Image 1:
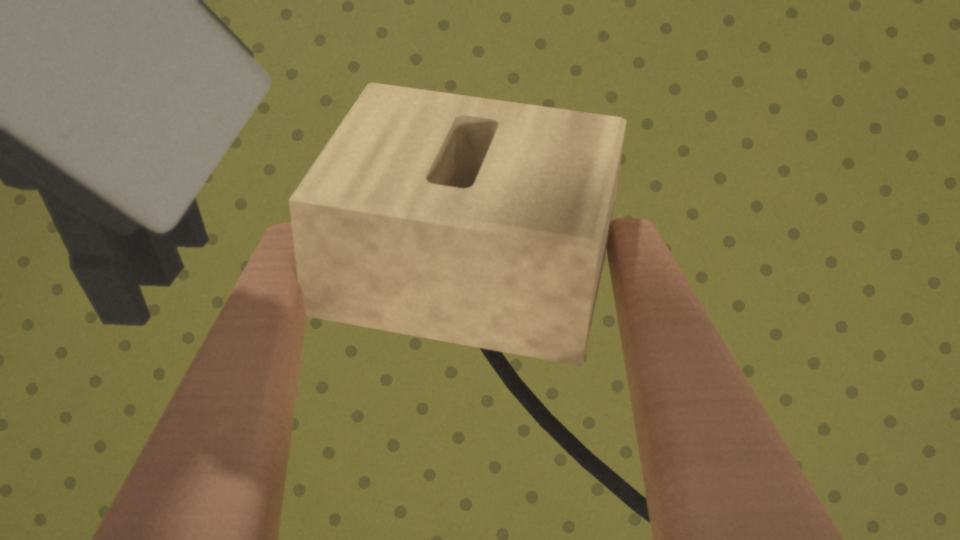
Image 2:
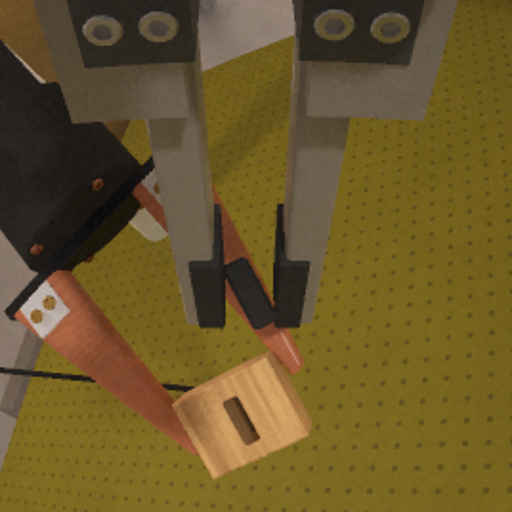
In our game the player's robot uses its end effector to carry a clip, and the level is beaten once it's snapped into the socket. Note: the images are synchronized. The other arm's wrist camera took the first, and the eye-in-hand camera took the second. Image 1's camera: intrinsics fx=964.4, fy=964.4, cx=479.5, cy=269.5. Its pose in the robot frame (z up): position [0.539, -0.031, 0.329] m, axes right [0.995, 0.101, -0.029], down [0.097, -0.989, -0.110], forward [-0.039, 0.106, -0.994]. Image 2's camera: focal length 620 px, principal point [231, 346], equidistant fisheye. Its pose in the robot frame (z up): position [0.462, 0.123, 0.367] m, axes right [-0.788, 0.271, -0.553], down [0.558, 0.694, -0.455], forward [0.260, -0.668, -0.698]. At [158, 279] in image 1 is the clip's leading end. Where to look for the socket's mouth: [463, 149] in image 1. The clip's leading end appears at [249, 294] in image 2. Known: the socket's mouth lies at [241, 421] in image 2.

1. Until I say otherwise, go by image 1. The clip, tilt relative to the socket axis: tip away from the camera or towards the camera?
towards

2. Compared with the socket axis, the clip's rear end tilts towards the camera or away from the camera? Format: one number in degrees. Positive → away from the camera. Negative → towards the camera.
+4

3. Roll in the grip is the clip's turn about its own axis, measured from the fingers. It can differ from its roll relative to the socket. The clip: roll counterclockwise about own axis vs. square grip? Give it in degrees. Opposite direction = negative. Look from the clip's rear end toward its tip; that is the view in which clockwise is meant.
+28

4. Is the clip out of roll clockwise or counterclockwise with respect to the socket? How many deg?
0°

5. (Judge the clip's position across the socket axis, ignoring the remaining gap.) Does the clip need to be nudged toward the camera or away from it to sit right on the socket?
Away from it

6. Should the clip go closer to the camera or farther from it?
Farther

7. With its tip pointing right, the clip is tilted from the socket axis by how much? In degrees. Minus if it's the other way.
+9

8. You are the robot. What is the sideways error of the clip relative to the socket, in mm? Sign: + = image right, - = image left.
-36.7 mm

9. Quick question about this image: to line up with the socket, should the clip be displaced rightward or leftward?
It should be displaced rightward.

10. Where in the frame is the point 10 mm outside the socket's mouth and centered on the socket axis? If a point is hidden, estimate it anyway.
[465, 82]

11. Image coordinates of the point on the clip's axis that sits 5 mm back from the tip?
[141, 240]

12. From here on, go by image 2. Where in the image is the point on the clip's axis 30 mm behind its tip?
[249, 293]

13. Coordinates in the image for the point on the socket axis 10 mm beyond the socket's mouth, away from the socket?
[236, 429]

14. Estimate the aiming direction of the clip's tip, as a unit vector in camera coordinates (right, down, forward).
[0.03, -0.08, 1.00]

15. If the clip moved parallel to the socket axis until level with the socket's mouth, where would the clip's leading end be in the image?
[250, 293]

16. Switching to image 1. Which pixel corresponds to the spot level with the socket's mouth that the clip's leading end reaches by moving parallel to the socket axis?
[162, 295]
